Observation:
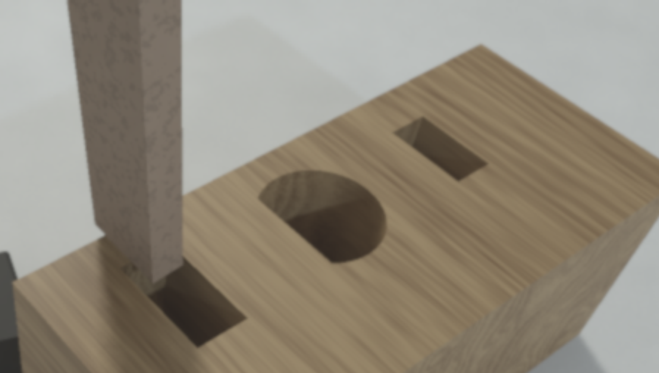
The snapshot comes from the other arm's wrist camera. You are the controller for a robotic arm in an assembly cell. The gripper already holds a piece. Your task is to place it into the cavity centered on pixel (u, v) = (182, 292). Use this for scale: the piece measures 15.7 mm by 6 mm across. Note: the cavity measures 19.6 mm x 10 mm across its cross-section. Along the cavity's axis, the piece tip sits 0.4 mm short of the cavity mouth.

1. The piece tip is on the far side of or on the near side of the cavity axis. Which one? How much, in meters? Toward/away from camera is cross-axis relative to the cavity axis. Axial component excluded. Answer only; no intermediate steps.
0.0089 m to the far side
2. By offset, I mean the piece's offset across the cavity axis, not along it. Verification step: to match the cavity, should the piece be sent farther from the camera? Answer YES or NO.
NO
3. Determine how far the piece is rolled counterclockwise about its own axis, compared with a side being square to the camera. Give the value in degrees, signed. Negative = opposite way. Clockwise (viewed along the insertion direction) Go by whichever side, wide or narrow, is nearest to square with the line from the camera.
+34
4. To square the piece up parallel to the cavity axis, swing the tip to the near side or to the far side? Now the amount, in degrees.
4° to the near side
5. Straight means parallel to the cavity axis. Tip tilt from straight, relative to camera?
4° away from the camera.
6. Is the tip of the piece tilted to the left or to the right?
The tip is tilted to the right.
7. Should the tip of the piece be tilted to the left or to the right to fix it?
The tip should be tilted to the left.
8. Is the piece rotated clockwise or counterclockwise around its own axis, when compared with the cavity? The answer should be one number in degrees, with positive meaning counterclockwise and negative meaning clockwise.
0
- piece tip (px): (138, 245)
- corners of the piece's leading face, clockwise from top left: (94, 225), (124, 208), (182, 266), (152, 285)
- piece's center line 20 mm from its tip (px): (132, 155)
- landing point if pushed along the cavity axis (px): (138, 247)
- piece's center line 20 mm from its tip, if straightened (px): (143, 149)
